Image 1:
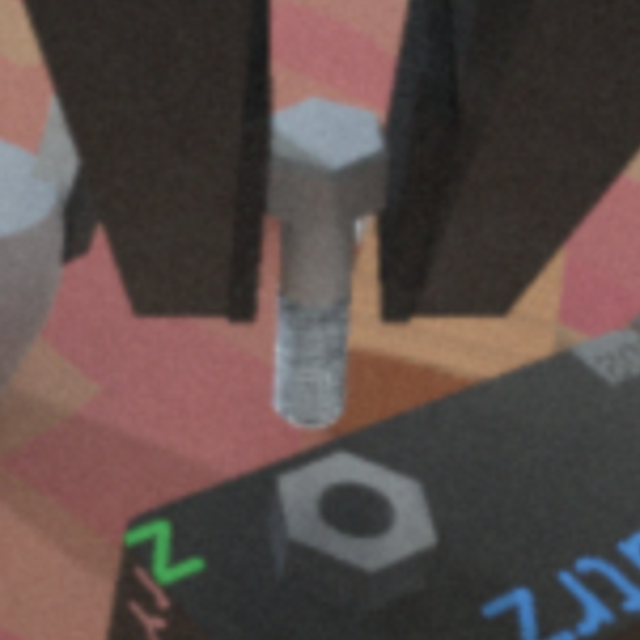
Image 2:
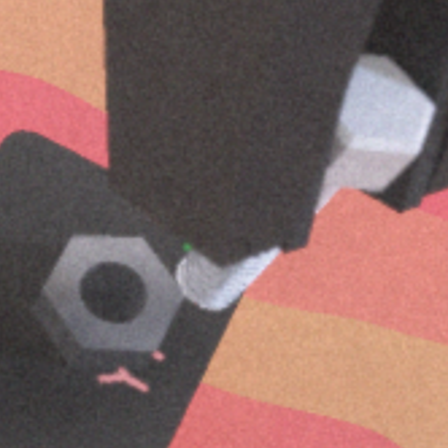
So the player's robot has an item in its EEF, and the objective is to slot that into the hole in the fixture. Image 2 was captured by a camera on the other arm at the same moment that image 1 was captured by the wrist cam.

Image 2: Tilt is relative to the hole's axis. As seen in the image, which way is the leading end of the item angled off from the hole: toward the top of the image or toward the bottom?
bottom
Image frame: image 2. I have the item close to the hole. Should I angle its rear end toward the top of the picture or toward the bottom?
Bottom
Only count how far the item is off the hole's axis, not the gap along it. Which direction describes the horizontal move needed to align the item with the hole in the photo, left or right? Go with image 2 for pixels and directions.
Left
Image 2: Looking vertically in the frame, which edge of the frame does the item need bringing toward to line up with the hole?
The top edge
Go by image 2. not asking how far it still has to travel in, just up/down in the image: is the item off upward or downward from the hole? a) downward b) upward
a
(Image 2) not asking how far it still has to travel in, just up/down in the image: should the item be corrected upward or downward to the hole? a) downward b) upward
b
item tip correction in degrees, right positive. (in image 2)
6.4
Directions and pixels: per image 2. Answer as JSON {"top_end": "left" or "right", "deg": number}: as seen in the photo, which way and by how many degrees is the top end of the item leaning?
{"top_end": "right", "deg": 6.4}
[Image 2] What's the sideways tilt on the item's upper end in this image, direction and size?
Right, 6.4°
